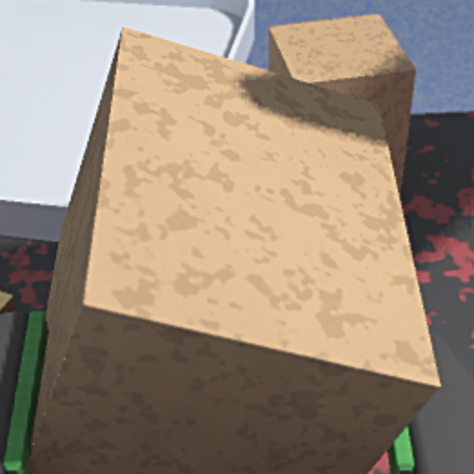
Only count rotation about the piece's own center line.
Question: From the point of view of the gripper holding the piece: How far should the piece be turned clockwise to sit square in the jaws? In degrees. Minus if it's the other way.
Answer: -18.8
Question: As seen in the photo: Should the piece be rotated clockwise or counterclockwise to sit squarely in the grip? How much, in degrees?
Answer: counterclockwise, 18.8°
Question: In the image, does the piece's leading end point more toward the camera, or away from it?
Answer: away
